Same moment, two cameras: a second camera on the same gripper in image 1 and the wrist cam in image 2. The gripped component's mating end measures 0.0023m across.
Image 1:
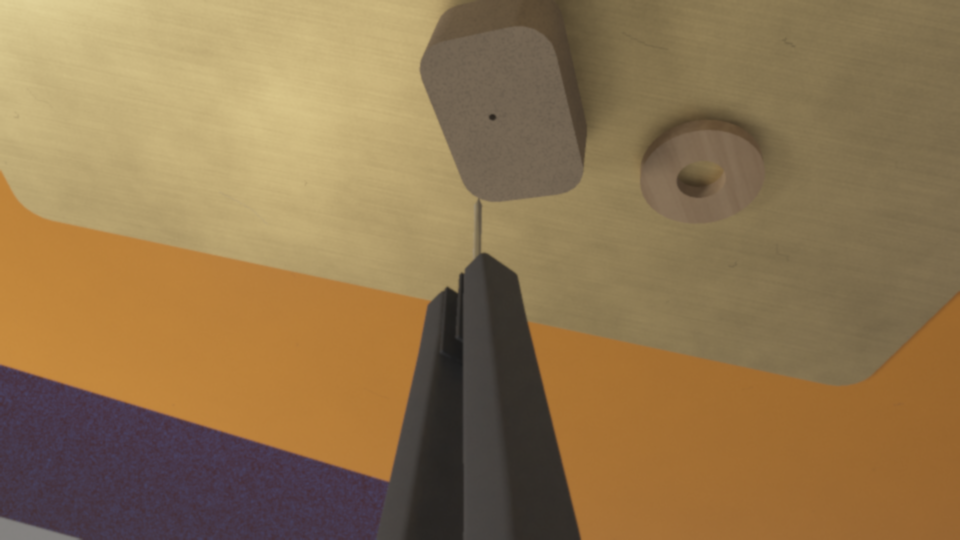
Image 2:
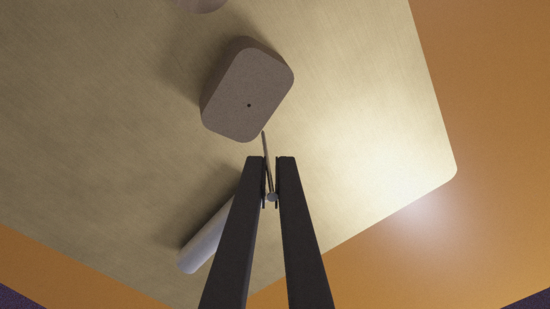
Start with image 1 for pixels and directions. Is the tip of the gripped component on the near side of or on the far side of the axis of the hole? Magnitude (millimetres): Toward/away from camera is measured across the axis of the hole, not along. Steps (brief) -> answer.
Image 1: tip at (478, 198), hole at (492, 117)
Image 2: tip at (262, 130), hole at (249, 105)
Let g be the gap along the axis, d the offset away from image 1's camera, and s the offset to the right in image 1
s ≈ 2.3 mm
In image 1 it looks 24.6 mm out along the axis: 0.57 g + 0.82 d - 0.01 s = 24.6
In image 2 it looks 2.2 mm across the axis (right is positive): 0.98 d - 0.18 s = 2.2
Solving: g = 39.4 mm, d = 2.7 mm
Final answer: 2.7 mm to the far side
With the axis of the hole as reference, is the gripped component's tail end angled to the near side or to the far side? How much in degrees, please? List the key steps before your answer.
Tip at (478, 198)
20 mm back along its center line: (477, 241)
If it were straight, that would be at (466, 243)
The difference has a component of 4.2 px to the near side
At about 2.43 px/mm, that's 4.2 / 2.43 = 1.7 mm
Its tail end leans asin(1.7 / 20) = 5° that way, so its tip points to the far side
Final answer: 5 degrees to the near side
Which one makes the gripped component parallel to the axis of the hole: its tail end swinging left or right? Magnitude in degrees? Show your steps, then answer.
Tip at (478, 198)
20 mm back along its center line: (477, 241)
If it were straight, that would be at (466, 243)
The difference has a component of 9.6 px right
At about 3.48 px/mm, that's 9.6 / 3.48 = 2.8 mm
Its tail end leans asin(2.8 / 20) = 8° that way, so its tip points left
Final answer: 8 degrees left
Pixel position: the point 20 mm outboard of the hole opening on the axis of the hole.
(483, 152)
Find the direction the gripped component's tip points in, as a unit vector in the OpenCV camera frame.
[0.01, -0.69, 0.72]
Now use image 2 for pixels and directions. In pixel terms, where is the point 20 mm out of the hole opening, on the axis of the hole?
(254, 119)
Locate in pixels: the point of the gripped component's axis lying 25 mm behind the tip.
(265, 151)
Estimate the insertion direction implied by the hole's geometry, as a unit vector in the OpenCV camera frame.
[-0.24, -0.58, 0.78]
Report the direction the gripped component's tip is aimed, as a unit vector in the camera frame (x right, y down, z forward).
[-0.10, -0.52, 0.85]
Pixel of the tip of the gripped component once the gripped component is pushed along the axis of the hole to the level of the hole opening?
(250, 101)
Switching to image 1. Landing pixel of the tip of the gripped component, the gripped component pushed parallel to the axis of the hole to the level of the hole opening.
(497, 125)
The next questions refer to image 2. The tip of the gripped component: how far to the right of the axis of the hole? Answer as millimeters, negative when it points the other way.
2.2
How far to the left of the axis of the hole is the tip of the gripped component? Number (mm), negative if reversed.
-2.2
